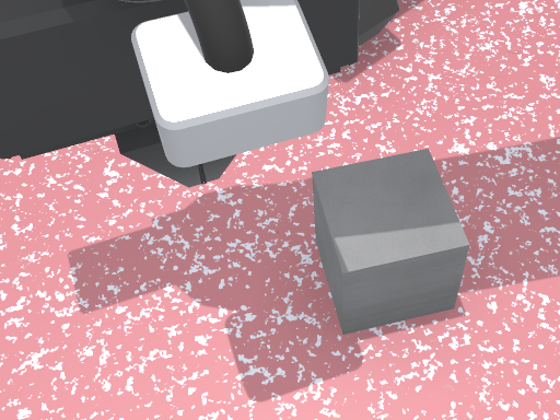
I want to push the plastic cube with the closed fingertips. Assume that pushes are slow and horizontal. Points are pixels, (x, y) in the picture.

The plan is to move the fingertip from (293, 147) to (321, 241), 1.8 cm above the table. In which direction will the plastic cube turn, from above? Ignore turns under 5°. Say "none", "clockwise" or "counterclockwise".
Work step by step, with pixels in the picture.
In the picture, it goes mostly down.
The center of mass is at (385, 242). Projected to the push's height, it's at (384, 252).
The push's line passes left of the center of mass.
Pushing down, left of the center of mass, turns it counterclockwise.
Answer: counterclockwise
